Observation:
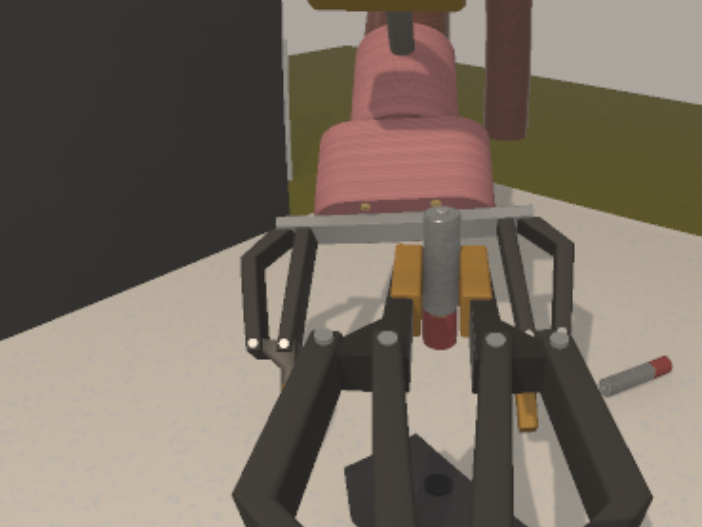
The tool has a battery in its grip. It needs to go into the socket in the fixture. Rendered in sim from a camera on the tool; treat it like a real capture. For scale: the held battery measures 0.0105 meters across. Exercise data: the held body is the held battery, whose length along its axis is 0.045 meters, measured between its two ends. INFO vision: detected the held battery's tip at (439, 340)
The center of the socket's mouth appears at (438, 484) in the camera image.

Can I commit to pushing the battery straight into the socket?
Yes. It's lined up and straight, so guide it straight in.
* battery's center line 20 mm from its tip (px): (440, 286)
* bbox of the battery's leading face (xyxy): [423, 331, 456, 350]
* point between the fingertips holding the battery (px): (441, 265)
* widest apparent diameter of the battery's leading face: 33 px
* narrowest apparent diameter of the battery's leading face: 19 px
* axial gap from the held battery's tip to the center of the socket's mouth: 69 mm
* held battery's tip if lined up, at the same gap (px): (439, 341)
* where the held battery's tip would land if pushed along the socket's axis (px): (438, 484)
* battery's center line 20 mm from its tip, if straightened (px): (440, 286)
